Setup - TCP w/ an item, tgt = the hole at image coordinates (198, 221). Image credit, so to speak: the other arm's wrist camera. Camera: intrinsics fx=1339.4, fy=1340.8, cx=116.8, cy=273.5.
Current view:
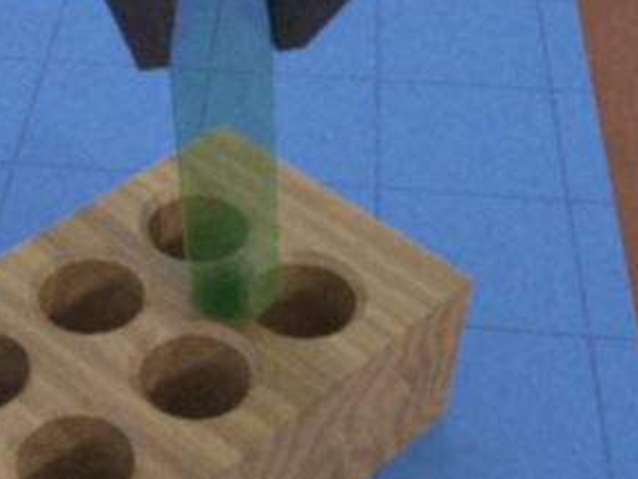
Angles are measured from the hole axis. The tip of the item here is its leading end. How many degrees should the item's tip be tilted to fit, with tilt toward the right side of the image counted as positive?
-4°
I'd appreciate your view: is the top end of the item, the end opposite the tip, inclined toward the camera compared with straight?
No
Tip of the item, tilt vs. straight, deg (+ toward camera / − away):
3°
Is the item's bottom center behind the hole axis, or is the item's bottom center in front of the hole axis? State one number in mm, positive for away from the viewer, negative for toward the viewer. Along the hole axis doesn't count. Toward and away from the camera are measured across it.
-21.3
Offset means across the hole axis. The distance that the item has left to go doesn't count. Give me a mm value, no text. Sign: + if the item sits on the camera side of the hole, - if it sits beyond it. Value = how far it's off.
21.3
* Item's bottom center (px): (234, 292)
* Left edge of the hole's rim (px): (147, 220)
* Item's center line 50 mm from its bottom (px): (221, 69)
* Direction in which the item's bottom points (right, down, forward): [0.10, 0.76, 0.65]
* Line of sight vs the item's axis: 48°
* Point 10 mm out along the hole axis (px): (198, 183)
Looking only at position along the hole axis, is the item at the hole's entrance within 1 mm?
Yes
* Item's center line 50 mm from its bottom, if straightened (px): (244, 77)
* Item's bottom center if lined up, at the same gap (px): (198, 218)
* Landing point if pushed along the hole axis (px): (234, 295)
